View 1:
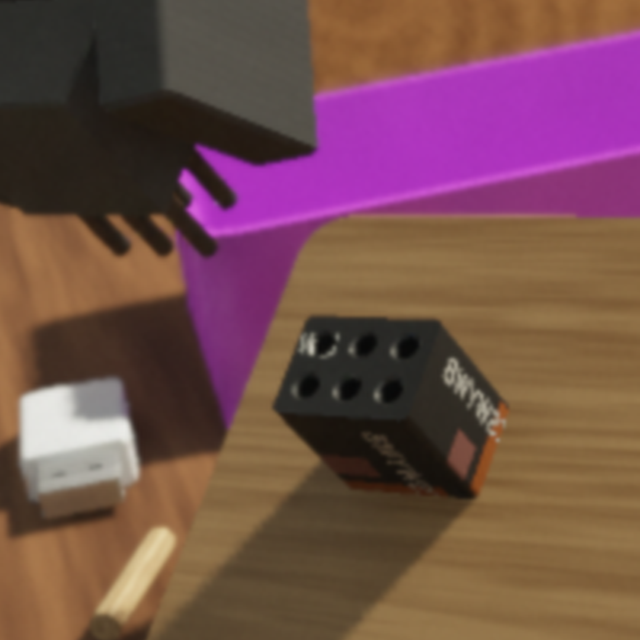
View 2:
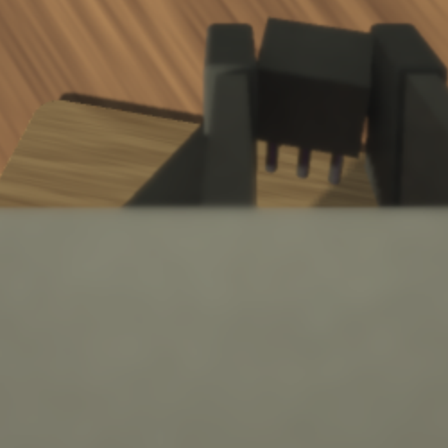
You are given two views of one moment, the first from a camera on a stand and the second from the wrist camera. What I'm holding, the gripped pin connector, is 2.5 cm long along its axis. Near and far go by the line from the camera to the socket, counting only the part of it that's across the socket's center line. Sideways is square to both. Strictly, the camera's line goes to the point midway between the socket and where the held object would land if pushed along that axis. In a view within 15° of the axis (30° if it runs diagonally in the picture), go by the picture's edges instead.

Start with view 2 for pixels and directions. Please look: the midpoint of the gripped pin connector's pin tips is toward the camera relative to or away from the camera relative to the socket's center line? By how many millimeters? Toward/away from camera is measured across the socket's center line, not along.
3 mm away

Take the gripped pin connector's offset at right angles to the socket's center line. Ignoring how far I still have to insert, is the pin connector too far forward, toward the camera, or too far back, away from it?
It's too far back.

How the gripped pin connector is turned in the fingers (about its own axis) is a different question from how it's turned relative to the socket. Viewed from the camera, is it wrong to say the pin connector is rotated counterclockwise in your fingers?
Yes

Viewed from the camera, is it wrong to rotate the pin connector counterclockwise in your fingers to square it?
No

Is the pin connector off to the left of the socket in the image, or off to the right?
It's off to the right.

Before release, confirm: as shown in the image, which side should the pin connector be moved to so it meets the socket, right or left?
Left
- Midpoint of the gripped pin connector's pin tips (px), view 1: (175, 225)
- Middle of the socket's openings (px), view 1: (355, 366)
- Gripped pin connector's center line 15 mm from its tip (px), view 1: (81, 124)
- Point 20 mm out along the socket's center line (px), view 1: (255, 254)
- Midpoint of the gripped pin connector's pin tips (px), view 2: (304, 160)
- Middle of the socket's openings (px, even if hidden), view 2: (278, 272)
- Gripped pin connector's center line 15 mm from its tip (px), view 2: (311, 96)
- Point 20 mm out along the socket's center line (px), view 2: (284, 204)
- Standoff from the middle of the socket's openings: 29 mm
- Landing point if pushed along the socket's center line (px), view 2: (293, 261)
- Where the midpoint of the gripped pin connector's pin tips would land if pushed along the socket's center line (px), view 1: (327, 388)
